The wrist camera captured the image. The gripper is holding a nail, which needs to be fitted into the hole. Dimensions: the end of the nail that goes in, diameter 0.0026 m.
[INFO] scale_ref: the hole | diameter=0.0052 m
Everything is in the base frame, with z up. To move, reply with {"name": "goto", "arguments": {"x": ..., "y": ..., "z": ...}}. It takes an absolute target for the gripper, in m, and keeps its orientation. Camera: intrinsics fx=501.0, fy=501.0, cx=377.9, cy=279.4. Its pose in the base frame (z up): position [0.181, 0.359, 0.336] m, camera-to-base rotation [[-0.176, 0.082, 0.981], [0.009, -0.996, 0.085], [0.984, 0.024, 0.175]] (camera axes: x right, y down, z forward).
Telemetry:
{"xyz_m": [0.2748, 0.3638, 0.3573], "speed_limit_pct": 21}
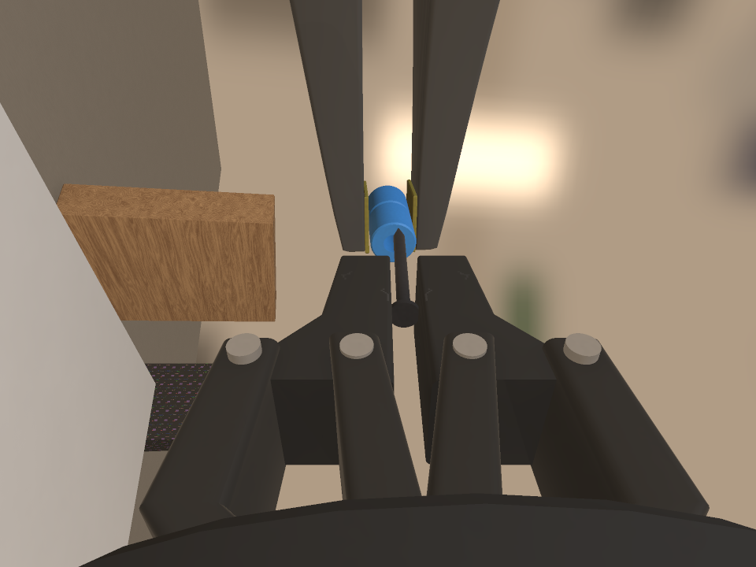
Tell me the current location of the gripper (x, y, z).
[0.2748, 0.3638, 0.3573]
